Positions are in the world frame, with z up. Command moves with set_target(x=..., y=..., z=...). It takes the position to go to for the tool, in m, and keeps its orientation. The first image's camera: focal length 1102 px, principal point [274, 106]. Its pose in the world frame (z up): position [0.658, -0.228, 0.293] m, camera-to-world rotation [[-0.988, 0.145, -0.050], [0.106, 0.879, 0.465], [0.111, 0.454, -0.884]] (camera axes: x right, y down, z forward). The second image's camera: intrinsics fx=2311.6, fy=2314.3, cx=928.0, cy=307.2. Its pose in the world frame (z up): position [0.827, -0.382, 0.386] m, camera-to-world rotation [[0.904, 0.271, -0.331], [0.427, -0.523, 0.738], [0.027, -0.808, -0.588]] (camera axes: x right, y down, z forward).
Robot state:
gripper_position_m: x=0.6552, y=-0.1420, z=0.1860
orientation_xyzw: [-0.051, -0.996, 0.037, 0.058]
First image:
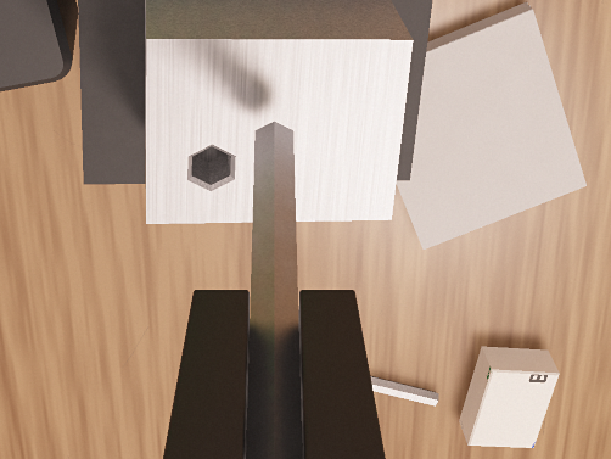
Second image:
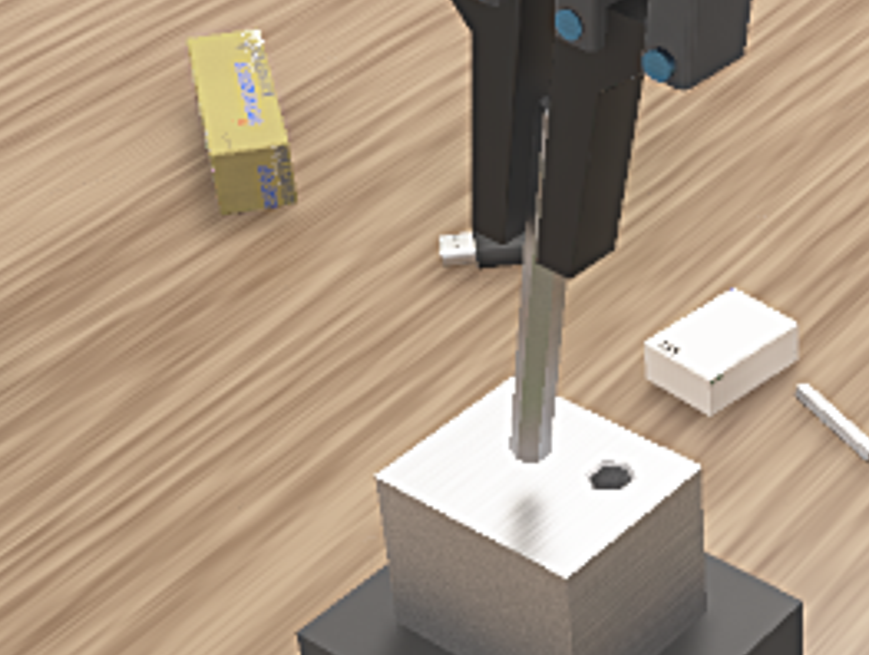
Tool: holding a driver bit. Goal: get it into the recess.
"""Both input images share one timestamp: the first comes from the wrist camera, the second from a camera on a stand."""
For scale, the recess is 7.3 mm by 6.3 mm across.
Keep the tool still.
set_target(x=0.6552, y=-0.1420, z=0.1860)
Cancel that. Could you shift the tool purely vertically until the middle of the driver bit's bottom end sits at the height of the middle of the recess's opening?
set_target(x=0.6552, y=-0.1420, z=0.1796)
